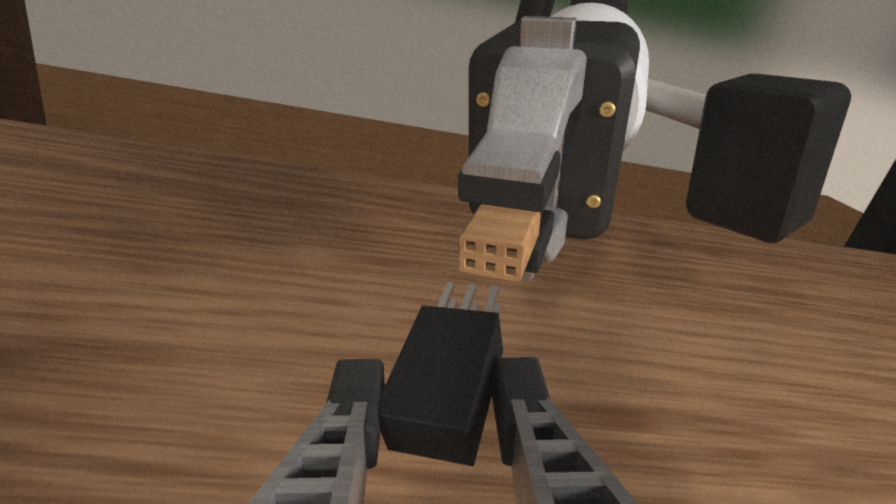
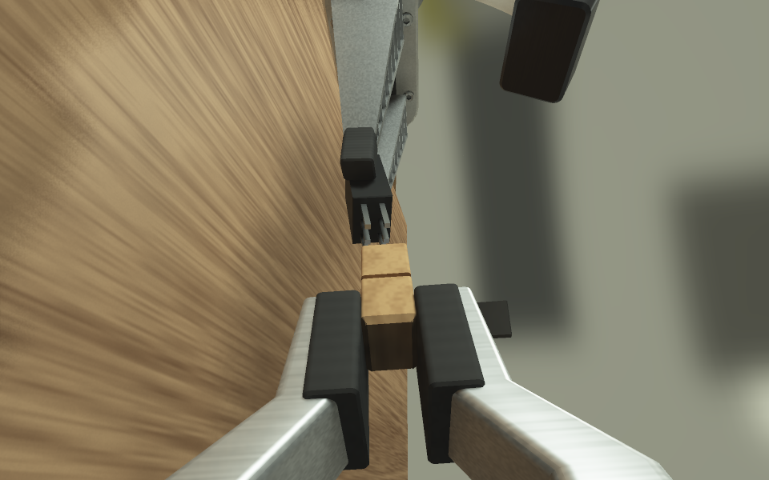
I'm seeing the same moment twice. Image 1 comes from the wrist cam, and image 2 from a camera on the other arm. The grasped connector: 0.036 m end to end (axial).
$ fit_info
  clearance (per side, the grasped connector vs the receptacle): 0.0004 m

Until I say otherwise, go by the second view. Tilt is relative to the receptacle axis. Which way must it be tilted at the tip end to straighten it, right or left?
left
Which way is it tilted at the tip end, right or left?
right
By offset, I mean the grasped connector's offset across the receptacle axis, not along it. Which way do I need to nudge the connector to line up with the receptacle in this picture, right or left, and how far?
Right, 2 mm
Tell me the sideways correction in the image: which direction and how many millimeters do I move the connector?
Right, 2 mm
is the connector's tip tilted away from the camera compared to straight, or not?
yes
